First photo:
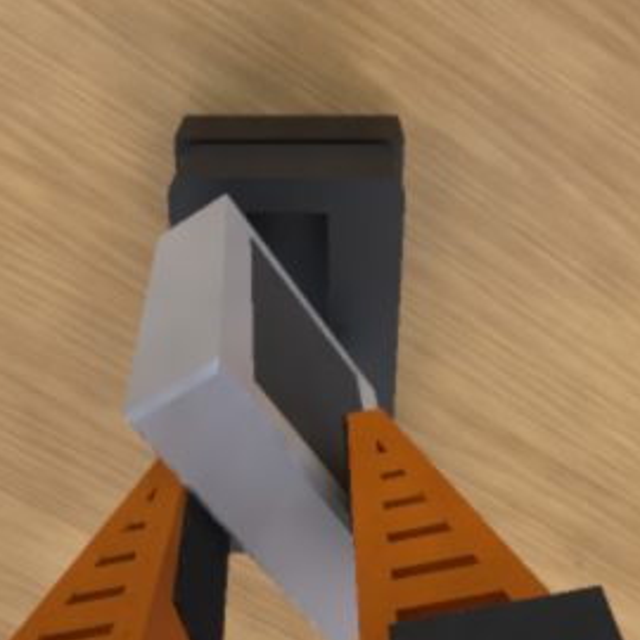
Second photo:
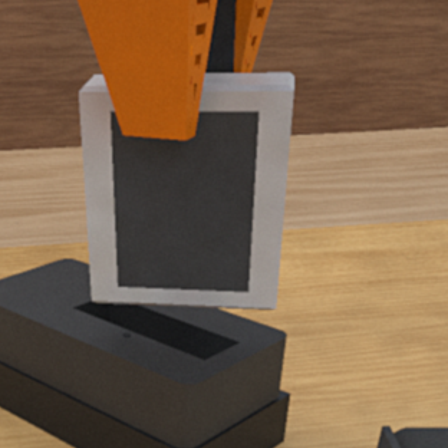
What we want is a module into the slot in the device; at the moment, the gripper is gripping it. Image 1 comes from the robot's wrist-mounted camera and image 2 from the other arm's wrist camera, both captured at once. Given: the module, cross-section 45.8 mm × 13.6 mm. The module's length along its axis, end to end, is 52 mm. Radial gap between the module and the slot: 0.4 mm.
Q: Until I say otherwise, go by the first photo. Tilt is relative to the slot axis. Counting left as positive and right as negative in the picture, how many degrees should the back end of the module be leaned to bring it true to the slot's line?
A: 4°
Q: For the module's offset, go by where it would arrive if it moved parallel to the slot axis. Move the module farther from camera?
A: Yes
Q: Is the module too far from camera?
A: No
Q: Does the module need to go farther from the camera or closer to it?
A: Farther from the camera, by 8 mm.
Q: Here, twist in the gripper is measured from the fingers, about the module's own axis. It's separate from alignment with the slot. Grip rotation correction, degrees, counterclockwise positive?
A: -19°
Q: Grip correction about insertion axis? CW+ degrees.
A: +19°
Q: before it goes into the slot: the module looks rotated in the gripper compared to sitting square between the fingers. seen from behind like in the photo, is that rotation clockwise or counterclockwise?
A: counterclockwise
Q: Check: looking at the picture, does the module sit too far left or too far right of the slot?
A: Too far left
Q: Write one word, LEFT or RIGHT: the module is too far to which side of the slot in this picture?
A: LEFT
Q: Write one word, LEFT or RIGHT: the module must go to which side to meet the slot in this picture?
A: RIGHT
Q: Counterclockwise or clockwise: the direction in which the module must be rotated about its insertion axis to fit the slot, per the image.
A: clockwise
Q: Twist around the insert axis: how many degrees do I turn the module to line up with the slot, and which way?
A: 33°, clockwise
